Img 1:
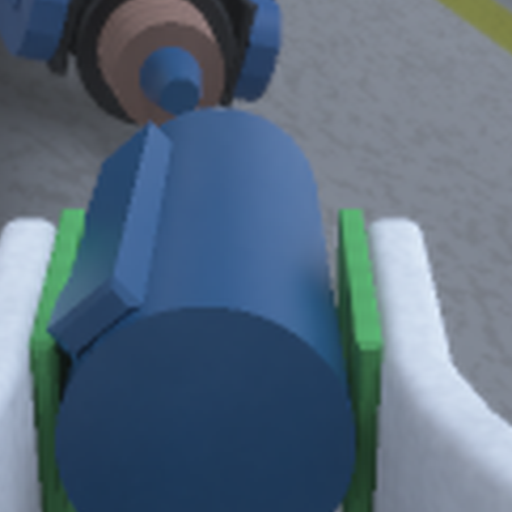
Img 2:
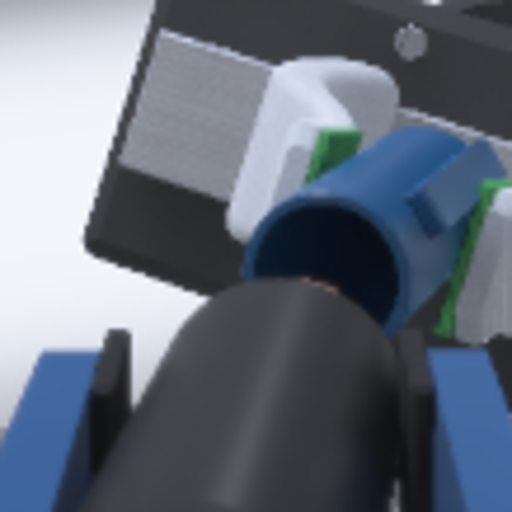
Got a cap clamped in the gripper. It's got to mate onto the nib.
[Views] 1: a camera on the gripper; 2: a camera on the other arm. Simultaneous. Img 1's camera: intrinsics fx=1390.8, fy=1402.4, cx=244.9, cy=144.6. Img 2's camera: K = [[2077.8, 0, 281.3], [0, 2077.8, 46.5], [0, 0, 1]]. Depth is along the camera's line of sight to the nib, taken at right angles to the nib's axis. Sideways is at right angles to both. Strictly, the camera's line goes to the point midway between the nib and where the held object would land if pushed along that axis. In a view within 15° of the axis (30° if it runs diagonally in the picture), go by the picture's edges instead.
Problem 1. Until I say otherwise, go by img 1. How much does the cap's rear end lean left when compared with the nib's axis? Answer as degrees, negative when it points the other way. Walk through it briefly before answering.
Leading end at (219,203)
30 mm back along its center line: (211,347)
If it were straight, that would be at (293,353)
The difference has a component of 69.9 px left
At about 14.86 px/mm, that's 69.9 / 14.86 = 4.7 mm
Its rear end leans asin(4.7 / 30) = 9° that way, so its leading end points right
So: 9
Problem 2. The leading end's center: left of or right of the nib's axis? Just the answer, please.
Left
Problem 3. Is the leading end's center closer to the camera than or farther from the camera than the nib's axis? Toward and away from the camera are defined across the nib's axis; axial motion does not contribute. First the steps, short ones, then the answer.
Img 1: leading end at (219,203), nib at (180,97)
Img 2: leading end at (325,278), nib at (306,324)
Let g be the gap along the axis, d the offset away from img 1's camera, and s the offset to the right in img 1
s ≈ -1.3 mm
In img 1 it looks 9.8 mm out along the axis: 0.3 g + 0.95 d + 0.01 s = 9.8
In img 2 it looks 5.0 mm out along the axis: 0.29 g - 0.88 d + 0.37 s = 5.0
Solving: g = 25.7 mm, d = 2.2 mm
So: Farther
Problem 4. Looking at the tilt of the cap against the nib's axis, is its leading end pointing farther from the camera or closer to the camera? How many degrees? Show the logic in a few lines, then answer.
Leading end at (219,203)
30 mm back along its center line: (211,347)
If it were straight, that would be at (293,353)
The difference has a component of 39.9 px closer to the camera
At about 13.28 px/mm, that's 39.9 / 13.28 = 3.0 mm
Its rear end leans asin(3.0 / 30) = 6° that way, so its leading end points farther from the camera
So: 6° farther
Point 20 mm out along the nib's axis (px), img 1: (211,156)
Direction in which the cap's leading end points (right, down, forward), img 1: [0.00, -0.28, 0.96]
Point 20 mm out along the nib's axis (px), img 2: (324,268)
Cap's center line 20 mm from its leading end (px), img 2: (374,238)
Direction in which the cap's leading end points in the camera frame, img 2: [-0.28, 0.11, -0.95]
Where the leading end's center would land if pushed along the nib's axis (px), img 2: (301,352)
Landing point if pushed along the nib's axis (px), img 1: (178,120)
